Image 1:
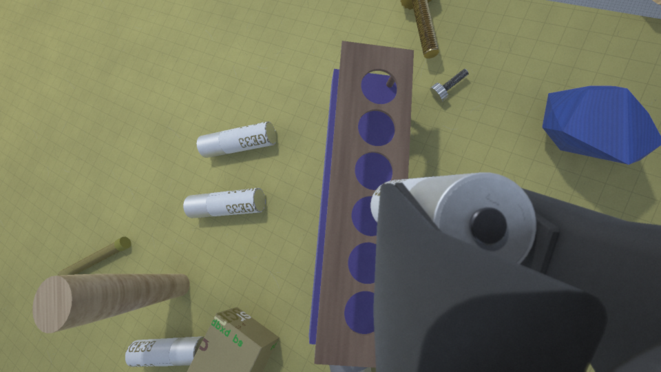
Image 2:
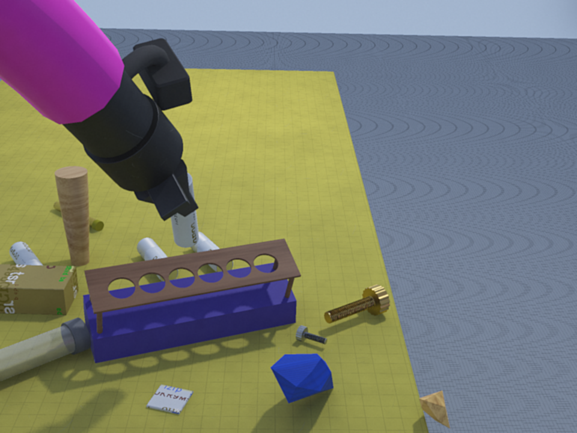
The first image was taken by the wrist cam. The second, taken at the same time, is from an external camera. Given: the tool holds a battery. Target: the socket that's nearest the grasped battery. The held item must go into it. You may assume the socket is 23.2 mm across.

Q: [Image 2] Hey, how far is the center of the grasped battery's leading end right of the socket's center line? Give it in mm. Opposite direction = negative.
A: +0.6
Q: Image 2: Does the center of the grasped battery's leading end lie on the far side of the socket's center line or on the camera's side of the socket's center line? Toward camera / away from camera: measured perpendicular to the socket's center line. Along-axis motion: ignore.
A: Far side
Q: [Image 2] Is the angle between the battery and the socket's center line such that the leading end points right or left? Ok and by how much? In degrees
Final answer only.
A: 8.8° right
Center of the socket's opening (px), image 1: [371, 215]
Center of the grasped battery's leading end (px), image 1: [395, 205]
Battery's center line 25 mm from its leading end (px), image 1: [414, 209]
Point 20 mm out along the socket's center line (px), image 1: [379, 213]
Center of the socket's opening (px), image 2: [181, 277]
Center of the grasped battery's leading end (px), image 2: [186, 238]
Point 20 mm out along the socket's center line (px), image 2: [183, 263]
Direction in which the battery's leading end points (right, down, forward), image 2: [-0.01, 0.67, 0.75]
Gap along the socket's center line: 51.4 mm
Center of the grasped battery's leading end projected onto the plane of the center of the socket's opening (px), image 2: [182, 276]
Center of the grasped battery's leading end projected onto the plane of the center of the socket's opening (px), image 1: [370, 214]
